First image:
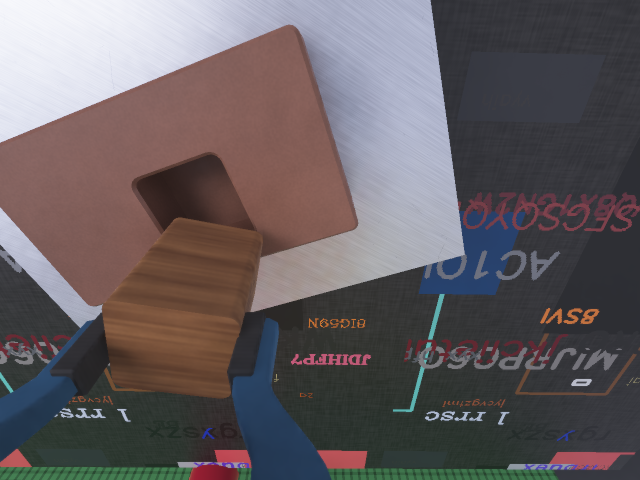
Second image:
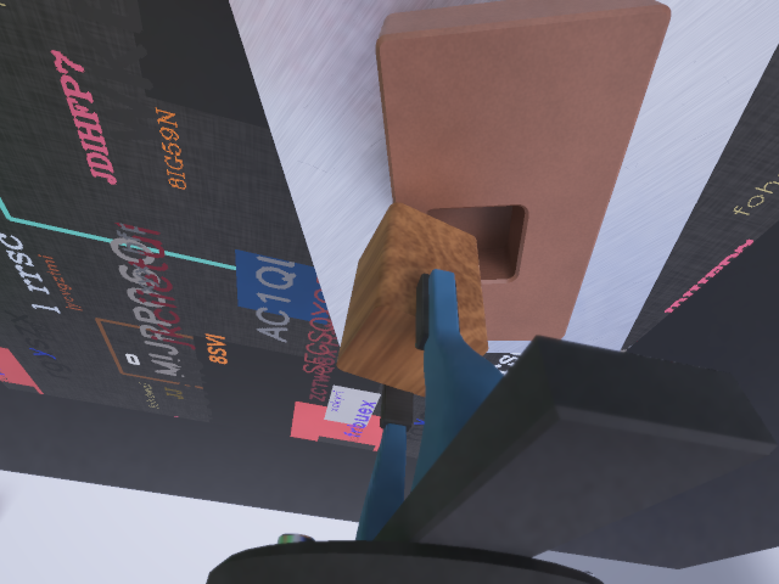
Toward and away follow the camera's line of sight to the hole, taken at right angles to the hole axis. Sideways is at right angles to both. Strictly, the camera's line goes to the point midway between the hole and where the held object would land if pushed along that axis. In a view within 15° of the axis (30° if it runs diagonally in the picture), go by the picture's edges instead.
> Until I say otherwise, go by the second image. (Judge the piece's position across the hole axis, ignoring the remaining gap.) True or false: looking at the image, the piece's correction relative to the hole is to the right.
True
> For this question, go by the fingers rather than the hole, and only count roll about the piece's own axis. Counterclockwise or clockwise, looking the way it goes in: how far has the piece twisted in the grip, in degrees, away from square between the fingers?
clockwise, 13 degrees
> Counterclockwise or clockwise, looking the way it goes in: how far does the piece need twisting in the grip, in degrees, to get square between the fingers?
counterclockwise, 13 degrees
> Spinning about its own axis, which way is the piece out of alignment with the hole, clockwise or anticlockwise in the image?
It's out clockwise.
